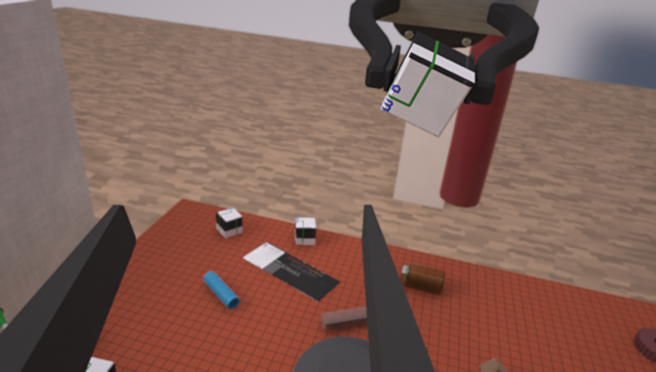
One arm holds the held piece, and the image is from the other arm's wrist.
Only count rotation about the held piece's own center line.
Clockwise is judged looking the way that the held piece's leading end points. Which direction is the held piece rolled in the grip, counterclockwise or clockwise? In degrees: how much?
18 degrees counterclockwise
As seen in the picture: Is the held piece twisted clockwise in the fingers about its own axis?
yes
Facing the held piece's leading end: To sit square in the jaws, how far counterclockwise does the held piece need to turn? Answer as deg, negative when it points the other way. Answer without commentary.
18
